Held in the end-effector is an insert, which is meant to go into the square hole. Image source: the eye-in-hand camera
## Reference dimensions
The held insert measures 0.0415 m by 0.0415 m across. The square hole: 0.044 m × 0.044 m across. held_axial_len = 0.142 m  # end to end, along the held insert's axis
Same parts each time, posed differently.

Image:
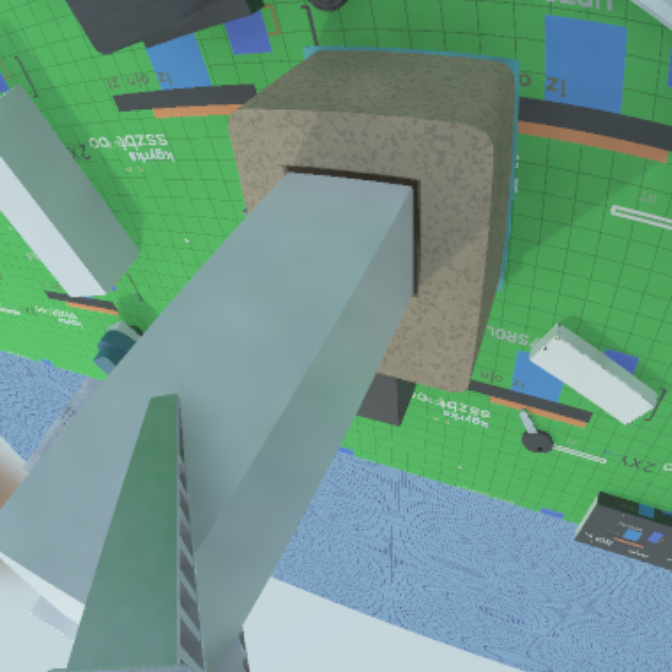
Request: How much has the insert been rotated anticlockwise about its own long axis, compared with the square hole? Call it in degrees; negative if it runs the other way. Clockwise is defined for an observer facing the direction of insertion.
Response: 0

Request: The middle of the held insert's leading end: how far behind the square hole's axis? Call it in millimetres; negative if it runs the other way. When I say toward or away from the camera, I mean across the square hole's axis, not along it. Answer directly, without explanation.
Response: 0.0

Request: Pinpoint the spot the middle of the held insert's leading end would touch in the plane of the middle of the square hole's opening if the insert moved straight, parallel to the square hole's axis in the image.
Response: [354, 231]

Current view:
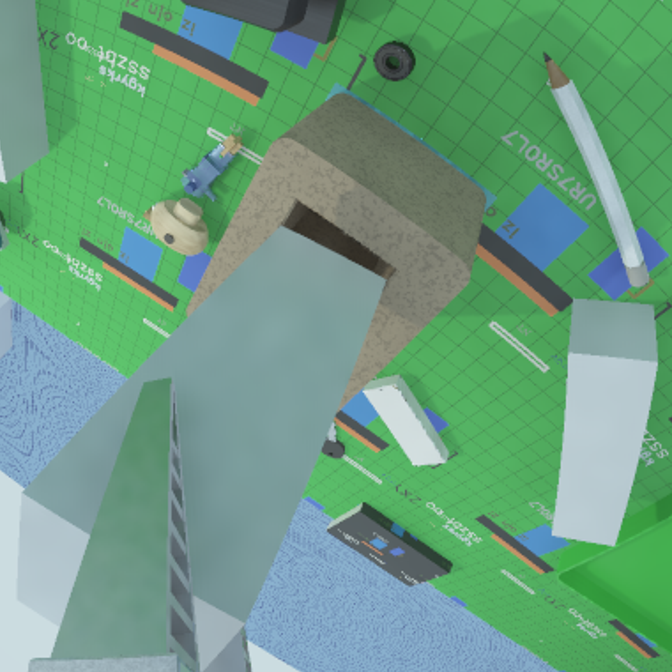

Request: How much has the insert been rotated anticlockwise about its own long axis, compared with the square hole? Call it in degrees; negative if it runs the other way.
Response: 9

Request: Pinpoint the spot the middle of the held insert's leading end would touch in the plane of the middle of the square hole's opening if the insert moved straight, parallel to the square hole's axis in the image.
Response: [324, 277]

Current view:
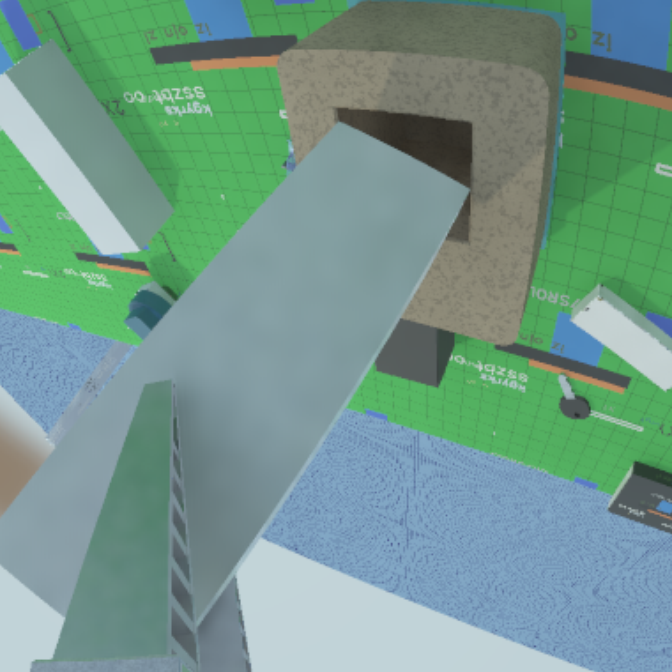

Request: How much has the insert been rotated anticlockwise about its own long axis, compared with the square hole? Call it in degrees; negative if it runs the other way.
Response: -21

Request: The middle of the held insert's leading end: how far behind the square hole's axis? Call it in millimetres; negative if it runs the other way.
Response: 0.2

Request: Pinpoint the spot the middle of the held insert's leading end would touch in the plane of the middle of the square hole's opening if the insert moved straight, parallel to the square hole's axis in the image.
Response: [404, 175]

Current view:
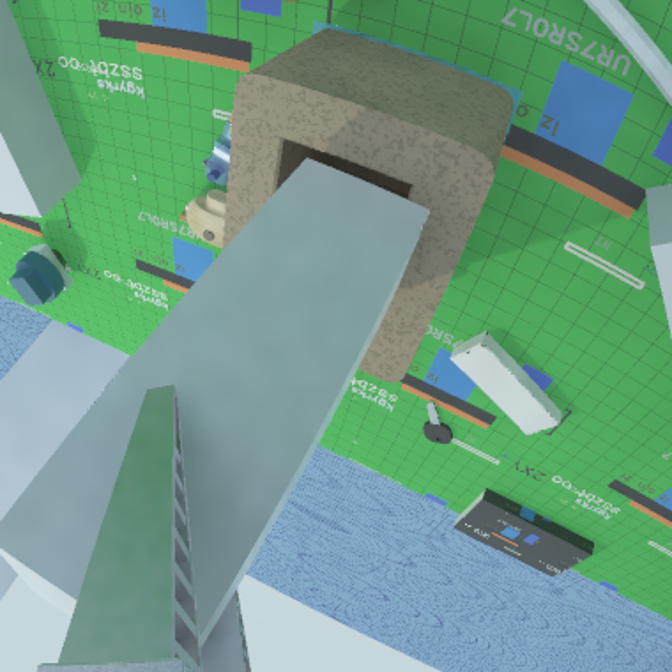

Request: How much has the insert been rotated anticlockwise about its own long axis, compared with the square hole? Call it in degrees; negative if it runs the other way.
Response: -2

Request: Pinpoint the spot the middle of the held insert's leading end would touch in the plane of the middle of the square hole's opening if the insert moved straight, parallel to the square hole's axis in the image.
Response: [357, 225]

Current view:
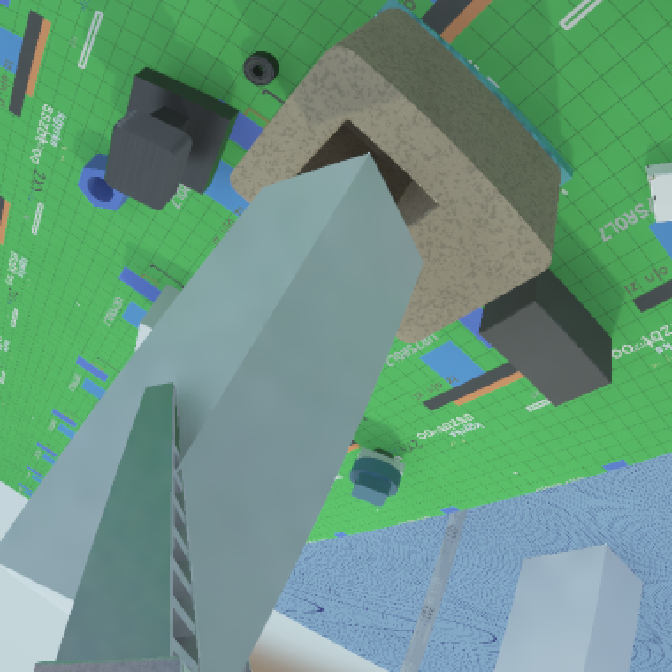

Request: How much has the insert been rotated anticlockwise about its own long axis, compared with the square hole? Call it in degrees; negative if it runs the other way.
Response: -24

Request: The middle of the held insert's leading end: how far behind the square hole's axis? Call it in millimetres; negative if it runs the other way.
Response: -9.3

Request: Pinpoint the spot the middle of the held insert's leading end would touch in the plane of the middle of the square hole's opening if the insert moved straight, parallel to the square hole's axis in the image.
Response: [371, 181]

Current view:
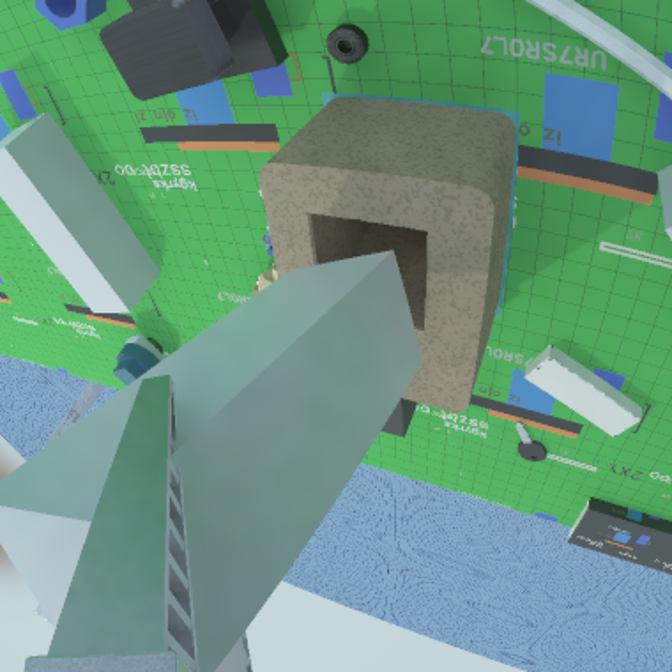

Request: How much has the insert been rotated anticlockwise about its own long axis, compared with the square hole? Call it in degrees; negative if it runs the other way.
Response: 21

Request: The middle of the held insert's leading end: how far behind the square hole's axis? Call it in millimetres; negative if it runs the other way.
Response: 4.8

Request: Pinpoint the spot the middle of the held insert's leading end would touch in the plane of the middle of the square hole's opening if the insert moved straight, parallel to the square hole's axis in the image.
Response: [372, 285]

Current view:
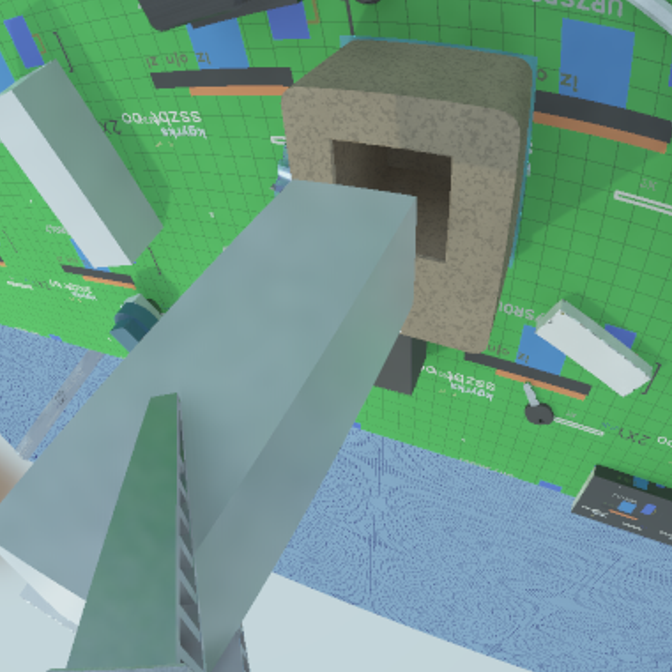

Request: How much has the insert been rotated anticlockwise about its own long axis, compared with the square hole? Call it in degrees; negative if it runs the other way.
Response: 1

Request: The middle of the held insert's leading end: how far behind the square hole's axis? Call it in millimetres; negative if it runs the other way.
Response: 1.3

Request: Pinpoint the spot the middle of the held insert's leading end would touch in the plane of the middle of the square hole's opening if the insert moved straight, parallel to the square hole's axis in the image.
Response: [382, 199]

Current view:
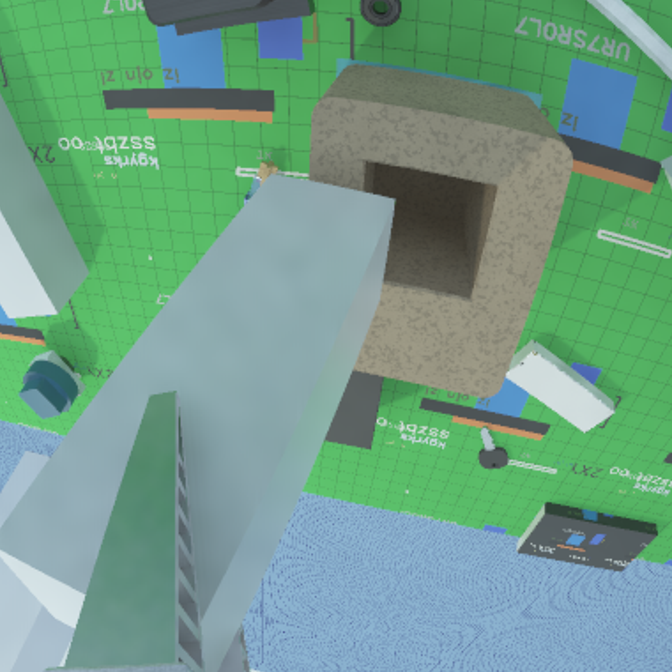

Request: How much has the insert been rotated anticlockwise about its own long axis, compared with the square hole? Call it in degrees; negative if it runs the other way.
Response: -1

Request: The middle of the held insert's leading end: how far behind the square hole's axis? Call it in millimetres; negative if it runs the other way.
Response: 7.0

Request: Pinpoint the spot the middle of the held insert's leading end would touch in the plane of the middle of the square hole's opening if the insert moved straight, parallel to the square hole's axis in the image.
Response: [331, 230]
